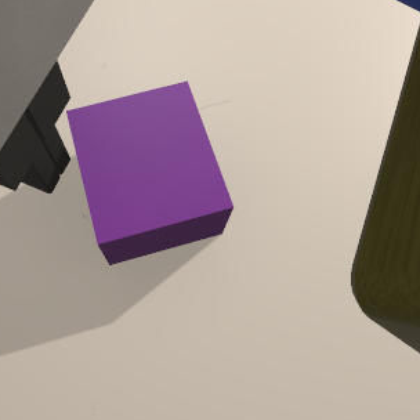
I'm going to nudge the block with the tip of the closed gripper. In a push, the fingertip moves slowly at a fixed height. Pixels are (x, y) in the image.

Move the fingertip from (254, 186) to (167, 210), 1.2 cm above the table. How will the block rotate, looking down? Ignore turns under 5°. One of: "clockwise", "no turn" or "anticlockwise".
clockwise
